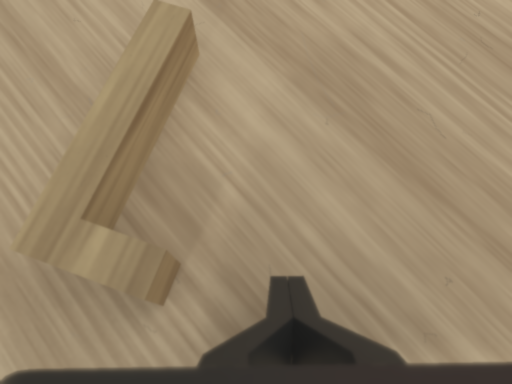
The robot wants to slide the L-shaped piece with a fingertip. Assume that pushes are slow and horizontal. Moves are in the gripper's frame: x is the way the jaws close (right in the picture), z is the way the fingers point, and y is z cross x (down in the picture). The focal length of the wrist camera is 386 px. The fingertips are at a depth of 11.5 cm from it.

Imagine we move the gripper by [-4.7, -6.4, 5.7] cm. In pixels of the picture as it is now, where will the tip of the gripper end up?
[151, 64]

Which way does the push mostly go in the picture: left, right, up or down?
up

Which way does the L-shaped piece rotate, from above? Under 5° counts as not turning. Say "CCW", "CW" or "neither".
CCW

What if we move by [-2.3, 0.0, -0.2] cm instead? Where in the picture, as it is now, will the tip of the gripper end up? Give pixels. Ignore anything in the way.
[208, 304]

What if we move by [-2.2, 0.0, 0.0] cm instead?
[213, 300]

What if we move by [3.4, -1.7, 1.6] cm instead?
[387, 223]
